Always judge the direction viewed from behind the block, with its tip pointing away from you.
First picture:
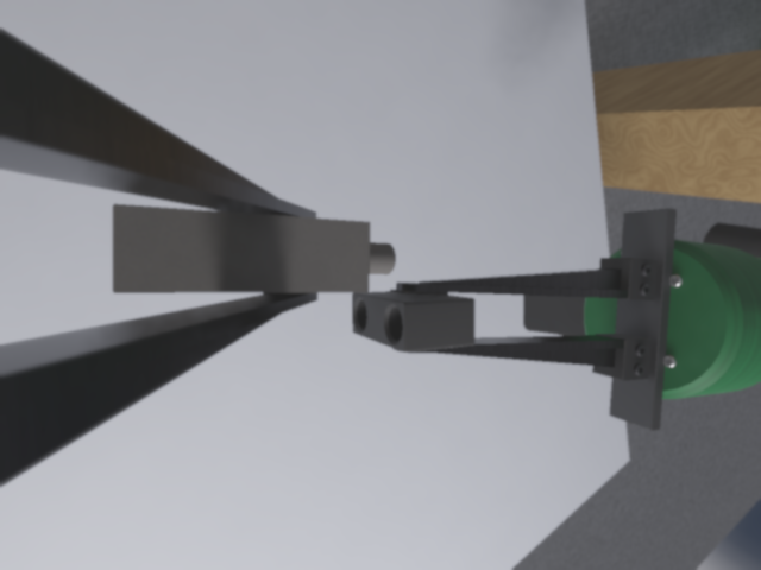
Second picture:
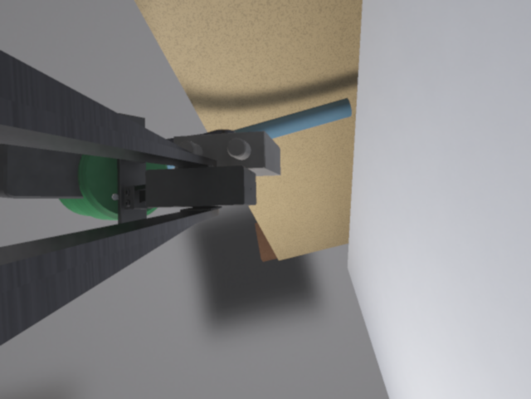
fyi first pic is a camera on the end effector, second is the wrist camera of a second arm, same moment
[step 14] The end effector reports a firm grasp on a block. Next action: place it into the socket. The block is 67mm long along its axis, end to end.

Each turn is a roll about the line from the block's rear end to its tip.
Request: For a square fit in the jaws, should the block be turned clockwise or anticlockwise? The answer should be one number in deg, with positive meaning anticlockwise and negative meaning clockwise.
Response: -1

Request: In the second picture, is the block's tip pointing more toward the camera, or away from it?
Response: toward

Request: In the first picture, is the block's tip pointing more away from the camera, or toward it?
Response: away
